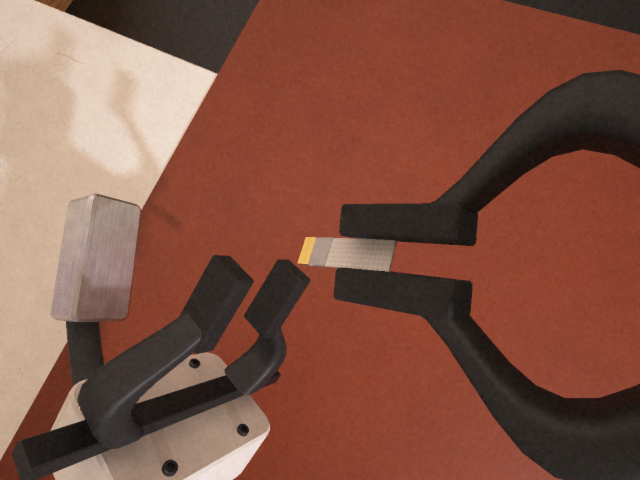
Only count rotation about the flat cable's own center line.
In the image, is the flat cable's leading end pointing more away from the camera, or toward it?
Away

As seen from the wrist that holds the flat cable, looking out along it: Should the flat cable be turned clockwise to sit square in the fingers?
No
